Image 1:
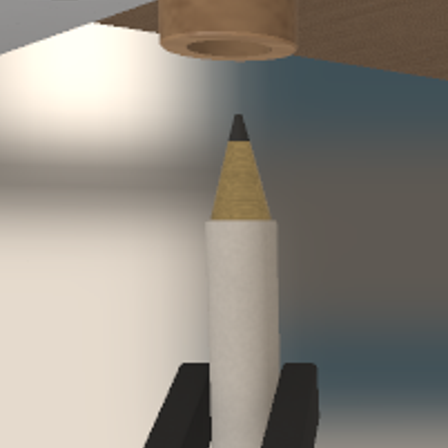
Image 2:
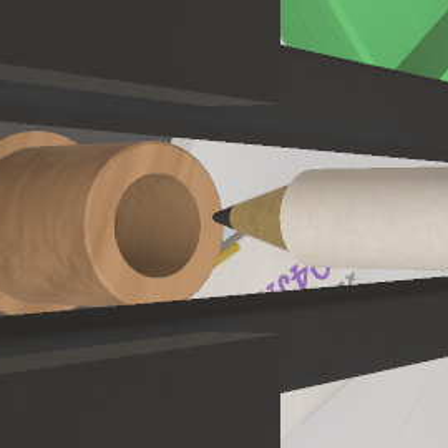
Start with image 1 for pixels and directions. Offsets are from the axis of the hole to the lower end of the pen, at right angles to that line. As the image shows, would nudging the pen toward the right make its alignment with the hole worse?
Yes

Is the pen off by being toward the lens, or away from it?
Away from the lens, 0.9 mm.

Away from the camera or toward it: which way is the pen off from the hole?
away

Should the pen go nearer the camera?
Yes

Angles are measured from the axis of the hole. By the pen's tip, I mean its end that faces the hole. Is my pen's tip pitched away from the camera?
No.
